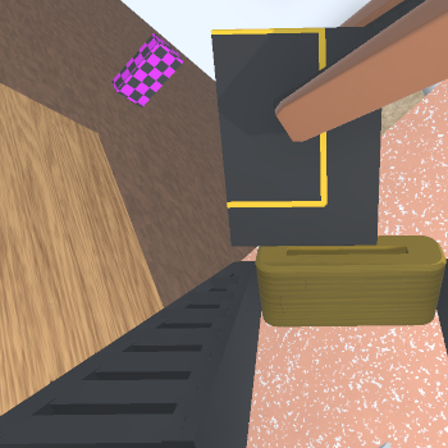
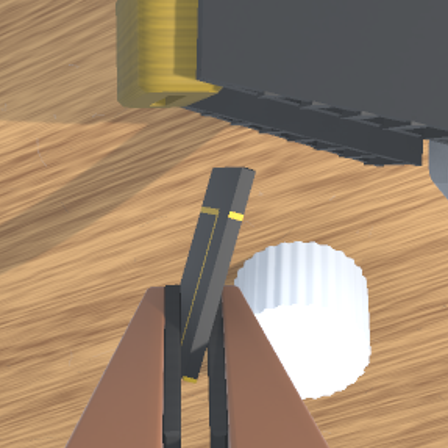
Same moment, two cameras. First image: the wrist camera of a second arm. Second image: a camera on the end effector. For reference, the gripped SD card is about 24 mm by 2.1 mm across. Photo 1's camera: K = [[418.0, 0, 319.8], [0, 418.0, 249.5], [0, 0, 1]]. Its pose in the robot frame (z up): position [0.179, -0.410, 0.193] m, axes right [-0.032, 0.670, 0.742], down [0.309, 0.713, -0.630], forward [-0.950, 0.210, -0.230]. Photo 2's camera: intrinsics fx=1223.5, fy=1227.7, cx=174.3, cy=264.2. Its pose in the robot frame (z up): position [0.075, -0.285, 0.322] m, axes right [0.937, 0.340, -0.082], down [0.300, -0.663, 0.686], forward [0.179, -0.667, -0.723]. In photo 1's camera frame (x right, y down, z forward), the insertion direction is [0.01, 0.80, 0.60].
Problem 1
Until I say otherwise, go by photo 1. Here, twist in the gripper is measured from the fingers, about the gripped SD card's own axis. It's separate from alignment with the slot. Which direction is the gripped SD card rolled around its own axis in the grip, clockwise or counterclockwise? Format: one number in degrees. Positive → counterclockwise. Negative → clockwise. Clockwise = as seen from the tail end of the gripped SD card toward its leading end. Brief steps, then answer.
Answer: Across its leading end, its midline runs from (232, 244) to (376, 243)
Square in the fingers, that would run from (231, 248) to (374, 239)
So it's rolled about 10° clockwise
Answer: -10

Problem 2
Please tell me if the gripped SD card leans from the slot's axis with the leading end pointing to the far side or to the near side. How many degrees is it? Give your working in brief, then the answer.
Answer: If it were straight, the gripped SD card would be seen about 54° from end-on
It's seen about 70° from end-on
Its tail end leans 70 - 54 = 16° to the far side, so its leading end points to the near side
Answer: near side, 16°

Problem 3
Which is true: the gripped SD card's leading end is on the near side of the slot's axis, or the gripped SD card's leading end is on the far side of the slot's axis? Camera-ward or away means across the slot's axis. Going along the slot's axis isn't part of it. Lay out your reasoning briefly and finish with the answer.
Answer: Photo 1: leading end at (304, 244), slot at (347, 250)
Photo 2: leading end at (233, 168), slot at (167, 100)
Let g be the gap along the axis, d the offset away from photo 1's camera, and s the offset to the right in photo 1
s ≈ -7.8 mm
In photo 1 it looks 0.8 mm out along the axis: 0.8 g + 0.6 d + 0.03 s = 0.8
In photo 2 it looks 10.0 mm across the axis (right is positive): -0.99 d + 0.14 s = 10.0
Solving: g = 9.7 mm, d = -11.2 mm
Answer: near side

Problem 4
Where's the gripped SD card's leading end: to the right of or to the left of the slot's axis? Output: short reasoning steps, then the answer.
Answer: Leading end at (304, 244), slot at (347, 250)
Gap along the axis ≈ 9.8 mm
Pushed straight in, it lands at (306, 288)
Its miss has a component of 40.9 px left
Scale that way ≈ 5.22 px/mm
Offset = 40.9 / 5.22 = 7.8 mm
Answer: left
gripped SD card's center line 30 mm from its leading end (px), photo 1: (298, 44)
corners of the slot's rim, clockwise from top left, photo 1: (286, 247), (406, 246), (408, 253), (286, 255)
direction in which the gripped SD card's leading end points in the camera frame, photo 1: [0.01, 0.94, 0.35]
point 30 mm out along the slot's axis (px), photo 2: (169, 306)
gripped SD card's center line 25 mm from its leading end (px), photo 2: (189, 325)
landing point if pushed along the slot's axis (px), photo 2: (232, 103)
